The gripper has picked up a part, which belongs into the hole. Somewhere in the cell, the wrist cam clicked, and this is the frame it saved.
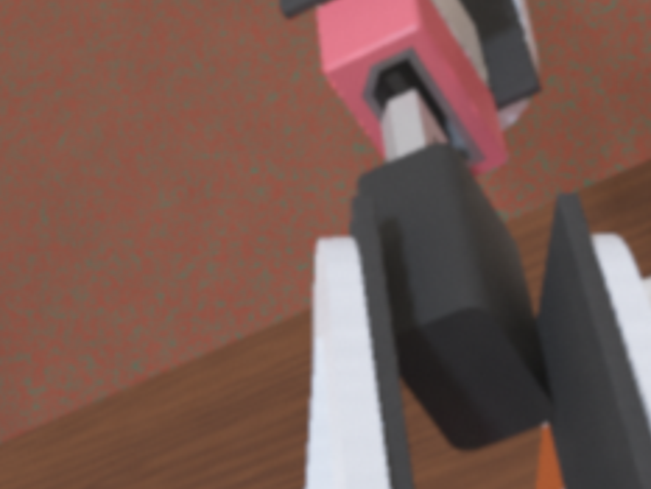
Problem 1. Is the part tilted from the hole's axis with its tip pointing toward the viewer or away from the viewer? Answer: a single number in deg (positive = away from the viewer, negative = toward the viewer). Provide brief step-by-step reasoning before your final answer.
If it were straight, the part would be seen about 41° from end-on
It's seen about 41° from end-on
Its tail end leans 41 - 41 = 0°
=> 0

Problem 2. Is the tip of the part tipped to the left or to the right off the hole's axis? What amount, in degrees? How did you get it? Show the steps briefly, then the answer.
Tip at (425, 147)
20 mm back along its center line: (455, 305)
If it were straight, that would be at (455, 305)
The difference has a component of 0.0 px to the left
At about 12.03 px/mm, that's 0.0 / 12.03 = 0.0 mm
Its tail end leans asin(0.0 / 20) = 0° that way
=> 0°

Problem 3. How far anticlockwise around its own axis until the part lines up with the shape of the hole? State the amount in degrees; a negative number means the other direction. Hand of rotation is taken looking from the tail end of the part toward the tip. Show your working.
Across its tip, its midline runs from (403, 157) to (446, 138)
Matched to the hole, that would run from (404, 157) to (446, 138)
So it's rolled about 1° clockwise
=> 1

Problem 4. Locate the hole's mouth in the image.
(418, 118)

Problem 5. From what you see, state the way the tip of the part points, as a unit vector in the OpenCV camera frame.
[-0.04, -0.54, 0.84]

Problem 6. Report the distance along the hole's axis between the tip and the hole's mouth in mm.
4.4 mm

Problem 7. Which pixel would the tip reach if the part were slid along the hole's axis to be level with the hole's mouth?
(419, 118)

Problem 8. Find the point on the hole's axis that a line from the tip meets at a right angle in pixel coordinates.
(424, 148)
